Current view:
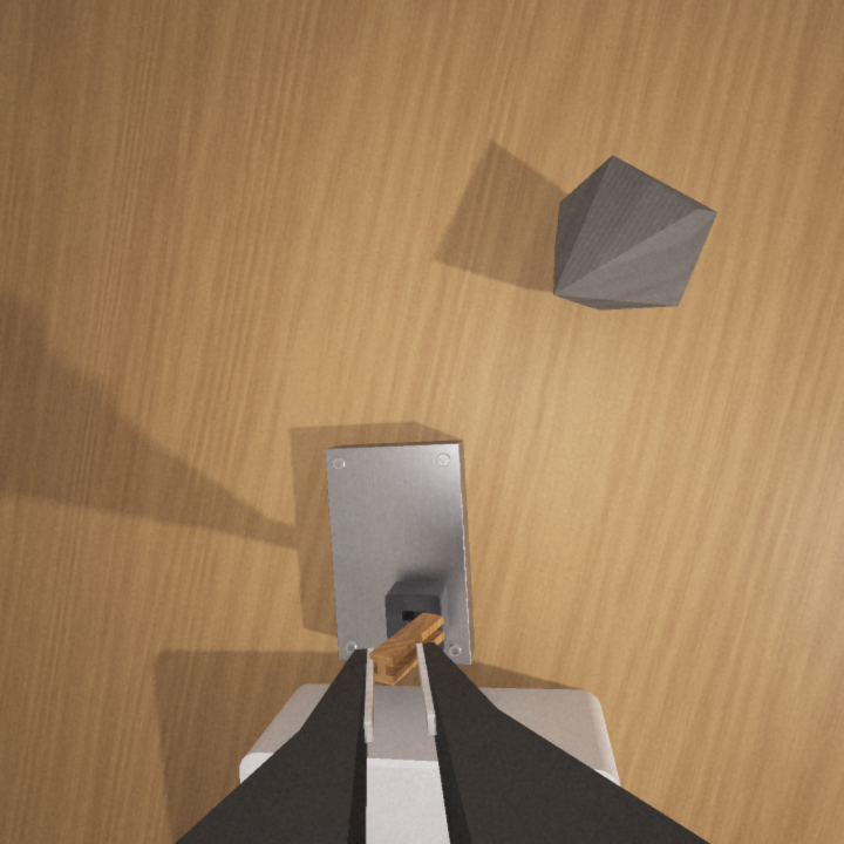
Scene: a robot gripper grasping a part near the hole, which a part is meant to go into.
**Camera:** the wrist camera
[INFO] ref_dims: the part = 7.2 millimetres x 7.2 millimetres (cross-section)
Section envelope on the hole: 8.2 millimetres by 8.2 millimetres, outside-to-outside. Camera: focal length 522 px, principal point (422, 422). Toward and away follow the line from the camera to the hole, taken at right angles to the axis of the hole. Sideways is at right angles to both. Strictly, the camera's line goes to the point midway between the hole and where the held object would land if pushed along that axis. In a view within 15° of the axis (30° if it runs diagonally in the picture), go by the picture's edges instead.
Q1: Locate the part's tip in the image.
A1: (434, 625)
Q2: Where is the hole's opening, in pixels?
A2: (413, 623)
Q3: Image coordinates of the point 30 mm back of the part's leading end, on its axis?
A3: (381, 669)
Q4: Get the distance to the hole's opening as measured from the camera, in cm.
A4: 18.9 cm
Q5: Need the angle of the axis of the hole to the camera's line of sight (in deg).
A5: 26 degrees
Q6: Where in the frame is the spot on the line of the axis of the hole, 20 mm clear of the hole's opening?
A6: (400, 651)
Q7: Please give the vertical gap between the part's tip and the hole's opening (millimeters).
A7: 9.3 mm
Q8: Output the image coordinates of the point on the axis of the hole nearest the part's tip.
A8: (408, 635)
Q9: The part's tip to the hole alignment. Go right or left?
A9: left
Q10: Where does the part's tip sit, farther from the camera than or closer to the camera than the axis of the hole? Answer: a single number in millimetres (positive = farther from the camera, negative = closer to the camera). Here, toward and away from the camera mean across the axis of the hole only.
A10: -7.1
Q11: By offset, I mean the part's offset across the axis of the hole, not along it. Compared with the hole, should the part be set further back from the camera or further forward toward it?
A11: Further back
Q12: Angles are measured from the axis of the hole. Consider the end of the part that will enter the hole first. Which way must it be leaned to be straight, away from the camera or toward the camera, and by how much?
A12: Away from the camera, 8°
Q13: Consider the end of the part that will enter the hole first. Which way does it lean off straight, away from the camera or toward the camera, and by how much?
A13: Toward the camera, 8°
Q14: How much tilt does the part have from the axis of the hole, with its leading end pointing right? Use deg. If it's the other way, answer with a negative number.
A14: +17
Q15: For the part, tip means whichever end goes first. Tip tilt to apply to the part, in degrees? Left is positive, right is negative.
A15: +17°
